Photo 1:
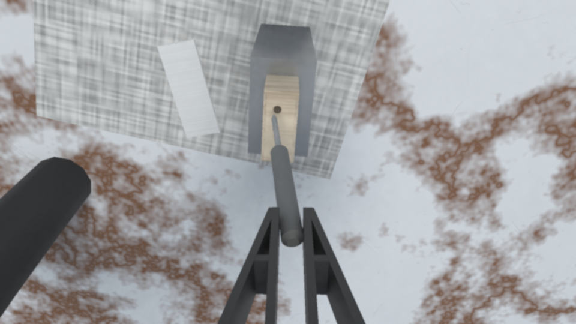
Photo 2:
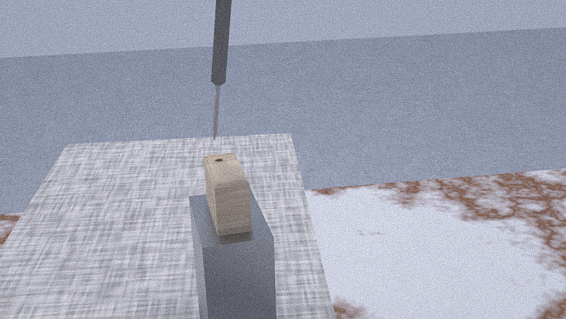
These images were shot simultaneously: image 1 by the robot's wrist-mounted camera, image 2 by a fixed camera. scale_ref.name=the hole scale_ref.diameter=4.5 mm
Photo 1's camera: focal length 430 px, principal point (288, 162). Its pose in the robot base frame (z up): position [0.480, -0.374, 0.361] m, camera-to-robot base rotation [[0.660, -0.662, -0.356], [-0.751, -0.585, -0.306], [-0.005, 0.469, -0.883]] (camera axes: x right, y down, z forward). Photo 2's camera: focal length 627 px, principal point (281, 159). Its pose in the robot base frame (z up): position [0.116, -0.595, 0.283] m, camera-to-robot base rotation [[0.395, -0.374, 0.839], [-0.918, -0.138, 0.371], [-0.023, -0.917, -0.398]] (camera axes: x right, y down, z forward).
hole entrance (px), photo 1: (277, 109)
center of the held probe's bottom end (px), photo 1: (273, 114)
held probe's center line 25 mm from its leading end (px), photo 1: (277, 139)
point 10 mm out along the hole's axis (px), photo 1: (276, 116)
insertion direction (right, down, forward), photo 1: [0.01, -0.47, 0.88]
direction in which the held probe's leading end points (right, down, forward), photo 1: [-0.10, -0.56, 0.82]
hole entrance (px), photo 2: (218, 159)
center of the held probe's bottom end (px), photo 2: (214, 140)
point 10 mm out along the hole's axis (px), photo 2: (217, 144)
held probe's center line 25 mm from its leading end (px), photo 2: (216, 100)
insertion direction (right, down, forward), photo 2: [0.02, 0.92, 0.40]
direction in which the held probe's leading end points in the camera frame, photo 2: [-0.11, 0.88, 0.46]
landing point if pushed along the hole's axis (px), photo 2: (215, 159)
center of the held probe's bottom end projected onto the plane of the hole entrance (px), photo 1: (274, 106)
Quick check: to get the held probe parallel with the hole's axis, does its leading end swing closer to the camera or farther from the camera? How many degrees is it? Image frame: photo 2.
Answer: 5° closer
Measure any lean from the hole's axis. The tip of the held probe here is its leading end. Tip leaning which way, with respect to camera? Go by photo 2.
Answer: Away from the camera.
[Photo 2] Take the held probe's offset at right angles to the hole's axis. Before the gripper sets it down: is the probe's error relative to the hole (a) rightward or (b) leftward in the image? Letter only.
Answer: b
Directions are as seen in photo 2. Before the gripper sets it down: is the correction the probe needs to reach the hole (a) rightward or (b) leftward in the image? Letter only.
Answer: a
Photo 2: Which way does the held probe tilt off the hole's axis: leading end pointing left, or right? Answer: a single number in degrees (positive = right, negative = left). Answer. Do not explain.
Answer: -7
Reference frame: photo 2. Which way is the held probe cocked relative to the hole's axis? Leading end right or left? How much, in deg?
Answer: 7° left
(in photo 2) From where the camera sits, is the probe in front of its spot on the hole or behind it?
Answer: behind
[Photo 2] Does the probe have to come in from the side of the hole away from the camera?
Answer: Yes
